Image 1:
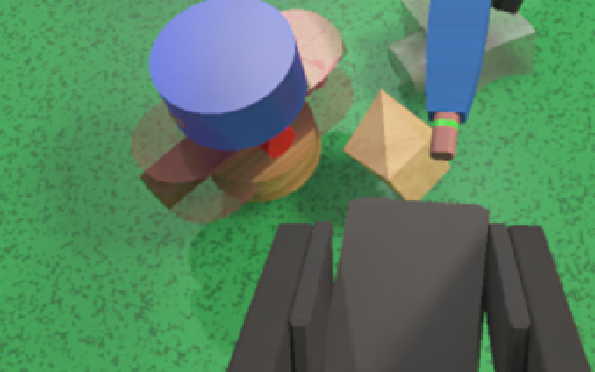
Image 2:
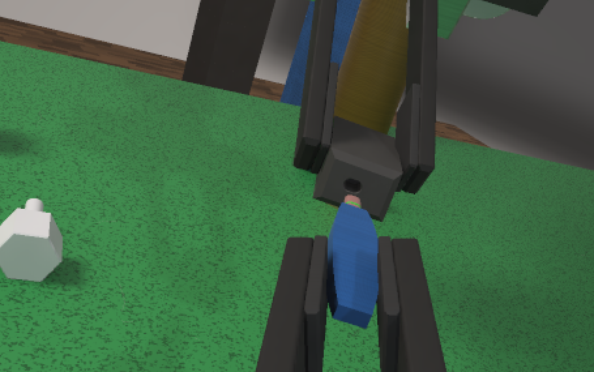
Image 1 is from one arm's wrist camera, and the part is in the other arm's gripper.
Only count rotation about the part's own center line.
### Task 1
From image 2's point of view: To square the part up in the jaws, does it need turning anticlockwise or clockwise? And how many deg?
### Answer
anticlockwise, 20°
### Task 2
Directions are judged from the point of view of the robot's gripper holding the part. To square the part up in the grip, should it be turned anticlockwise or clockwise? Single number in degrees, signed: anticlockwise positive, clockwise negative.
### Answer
20
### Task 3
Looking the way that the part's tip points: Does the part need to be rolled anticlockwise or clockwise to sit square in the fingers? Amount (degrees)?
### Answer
anticlockwise, 20°
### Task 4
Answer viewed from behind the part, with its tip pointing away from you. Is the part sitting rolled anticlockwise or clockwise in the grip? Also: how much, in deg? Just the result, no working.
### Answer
clockwise, 20°
